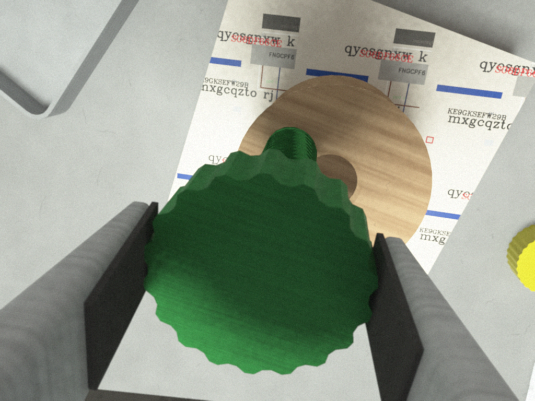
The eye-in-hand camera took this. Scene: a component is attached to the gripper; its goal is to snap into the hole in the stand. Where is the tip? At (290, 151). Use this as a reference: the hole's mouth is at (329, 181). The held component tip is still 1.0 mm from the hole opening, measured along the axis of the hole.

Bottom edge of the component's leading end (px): (290, 174)
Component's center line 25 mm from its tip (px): (284, 175)
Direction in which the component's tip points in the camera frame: [0.13, -0.40, 0.91]
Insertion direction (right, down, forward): [0.14, -0.32, 0.94]
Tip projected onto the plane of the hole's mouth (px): (291, 151)
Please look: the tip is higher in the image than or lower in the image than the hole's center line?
Higher
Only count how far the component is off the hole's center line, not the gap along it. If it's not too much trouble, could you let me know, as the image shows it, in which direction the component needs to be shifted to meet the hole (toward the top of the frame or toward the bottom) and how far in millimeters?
Toward the bottom of the frame, 11.3 mm
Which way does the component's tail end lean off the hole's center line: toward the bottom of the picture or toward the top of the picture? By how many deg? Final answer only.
5 degrees down
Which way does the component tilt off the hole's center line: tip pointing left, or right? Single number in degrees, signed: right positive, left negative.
-1
